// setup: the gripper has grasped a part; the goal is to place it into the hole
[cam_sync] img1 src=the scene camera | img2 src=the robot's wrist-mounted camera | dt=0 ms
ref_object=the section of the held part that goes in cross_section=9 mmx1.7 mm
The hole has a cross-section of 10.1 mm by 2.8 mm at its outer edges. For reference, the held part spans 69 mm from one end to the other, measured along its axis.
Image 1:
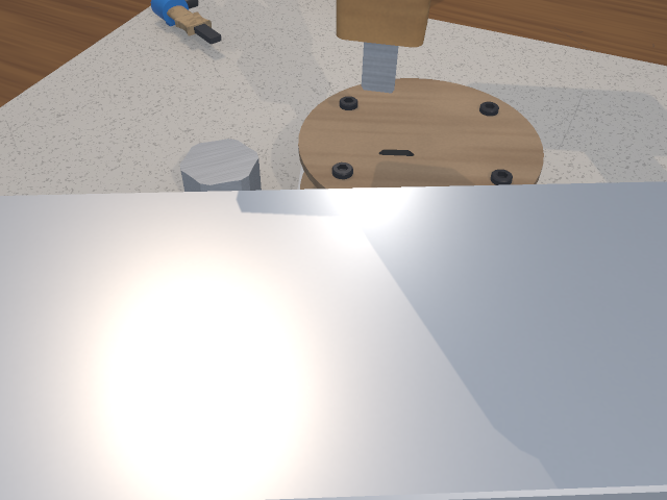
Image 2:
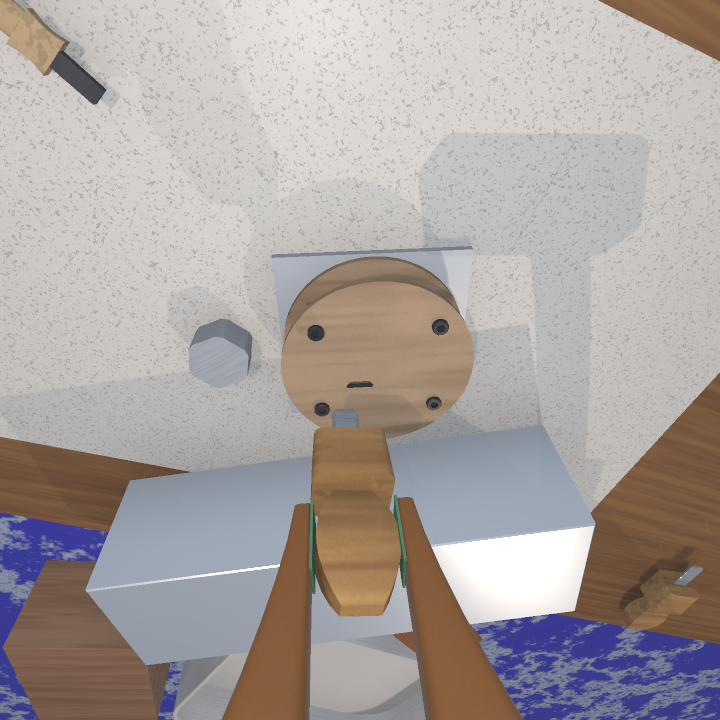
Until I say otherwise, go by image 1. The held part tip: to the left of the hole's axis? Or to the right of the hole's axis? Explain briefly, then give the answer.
Tip at (377, 90), hole at (396, 152)
Gap along the axis ≈ 18.0 mm
Pushed straight in, it lands at (374, 145)
Its miss has a component of 22.2 px to the left
Scale that way ≈ 3.5 px/mm
Offset = 22.2 / 3.5 = 6.3 mm
Answer: left
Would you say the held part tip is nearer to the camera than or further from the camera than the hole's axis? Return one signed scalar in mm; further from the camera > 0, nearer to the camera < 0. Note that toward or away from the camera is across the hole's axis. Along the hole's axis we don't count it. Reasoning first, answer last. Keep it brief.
Image 1: tip at (377, 90), hole at (396, 152)
Image 2: tip at (344, 410), hole at (360, 384)
Let g be the gap along the axis, d the offset away from image 1's camera, and s the offset to the right in image 1
s ≈ -6.3 mm
In image 1 it looks 16.3 mm out along the axis: 0.81 g + 0.58 d + 0.01 s = 16.3
In image 2 it looks 8.3 mm out along the axis: 0.61 g - 0.79 d + 0.07 s = 8.3
Solving: g = 18.1 mm, d = 2.9 mm
Answer: 2.9
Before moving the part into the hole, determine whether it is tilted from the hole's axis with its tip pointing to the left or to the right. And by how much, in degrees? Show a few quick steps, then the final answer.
Tip at (377, 90)
20 mm back along its center line: (383, 19)
If it were straight, that would be at (381, 19)
The difference has a component of 1.5 px to the right
At about 4.0 px/mm, that's 1.5 / 4.0 = 0.4 mm
Its rear end leans asin(0.4 / 20) = 1° that way, so its tip points to the left
Answer: left, 1 deg
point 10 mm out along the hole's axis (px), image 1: (398, 122)
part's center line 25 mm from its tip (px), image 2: (349, 465)
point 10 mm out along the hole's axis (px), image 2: (361, 401)
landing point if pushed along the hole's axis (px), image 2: (342, 378)
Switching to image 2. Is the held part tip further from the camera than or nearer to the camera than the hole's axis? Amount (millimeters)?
nearer, 3.3 mm
